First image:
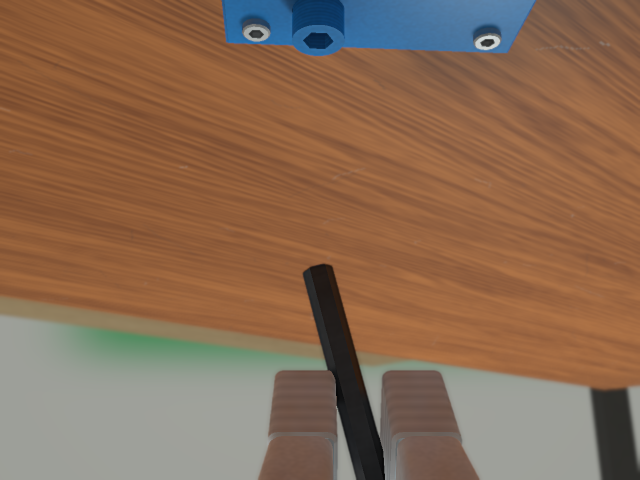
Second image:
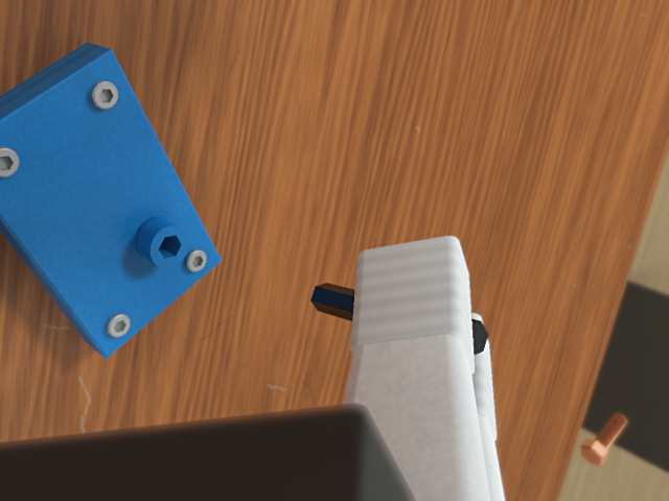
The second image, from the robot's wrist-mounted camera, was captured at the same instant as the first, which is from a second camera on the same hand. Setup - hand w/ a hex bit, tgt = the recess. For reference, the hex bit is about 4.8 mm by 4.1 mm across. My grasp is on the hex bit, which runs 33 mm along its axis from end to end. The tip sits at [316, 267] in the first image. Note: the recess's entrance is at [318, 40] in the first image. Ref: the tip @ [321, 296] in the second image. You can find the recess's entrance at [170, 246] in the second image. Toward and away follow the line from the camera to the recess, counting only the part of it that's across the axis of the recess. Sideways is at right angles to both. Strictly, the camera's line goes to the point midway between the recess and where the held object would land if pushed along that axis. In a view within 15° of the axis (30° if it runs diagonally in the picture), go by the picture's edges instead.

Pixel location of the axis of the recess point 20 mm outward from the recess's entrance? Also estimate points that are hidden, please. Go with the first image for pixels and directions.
[318, 152]
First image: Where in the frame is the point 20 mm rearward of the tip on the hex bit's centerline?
[351, 397]
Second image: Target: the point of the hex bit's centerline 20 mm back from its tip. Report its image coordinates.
[407, 320]
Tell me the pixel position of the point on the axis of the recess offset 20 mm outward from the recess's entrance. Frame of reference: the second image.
[233, 283]
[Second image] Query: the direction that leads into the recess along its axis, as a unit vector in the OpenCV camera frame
[-0.69, -0.32, 0.65]
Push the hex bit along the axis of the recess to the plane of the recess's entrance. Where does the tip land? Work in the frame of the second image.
[192, 228]
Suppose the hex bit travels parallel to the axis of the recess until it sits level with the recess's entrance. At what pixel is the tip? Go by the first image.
[317, 60]
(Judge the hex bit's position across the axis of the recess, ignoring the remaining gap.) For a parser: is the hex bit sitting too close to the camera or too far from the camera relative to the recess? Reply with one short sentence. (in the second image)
It is too far from the camera.
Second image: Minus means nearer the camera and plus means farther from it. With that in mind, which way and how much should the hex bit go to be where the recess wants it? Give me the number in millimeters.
-2 mm
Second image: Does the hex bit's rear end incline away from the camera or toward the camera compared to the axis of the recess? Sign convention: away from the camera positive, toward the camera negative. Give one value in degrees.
-12.8
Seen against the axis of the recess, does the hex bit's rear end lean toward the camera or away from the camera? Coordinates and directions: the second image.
toward
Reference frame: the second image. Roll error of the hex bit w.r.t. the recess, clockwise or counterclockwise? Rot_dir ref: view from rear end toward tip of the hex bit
counterclockwise
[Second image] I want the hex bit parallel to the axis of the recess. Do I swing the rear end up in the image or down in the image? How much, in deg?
down, 7.3°
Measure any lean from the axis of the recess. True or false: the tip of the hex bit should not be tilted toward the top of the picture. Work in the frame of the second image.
False
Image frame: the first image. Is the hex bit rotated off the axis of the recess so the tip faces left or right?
left
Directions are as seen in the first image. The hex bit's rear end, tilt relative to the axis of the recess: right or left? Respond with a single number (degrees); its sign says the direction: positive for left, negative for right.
-14.6
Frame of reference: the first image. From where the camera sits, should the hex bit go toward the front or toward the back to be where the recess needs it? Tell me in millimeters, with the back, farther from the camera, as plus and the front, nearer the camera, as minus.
-6 mm
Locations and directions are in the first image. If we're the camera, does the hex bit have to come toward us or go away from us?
toward us
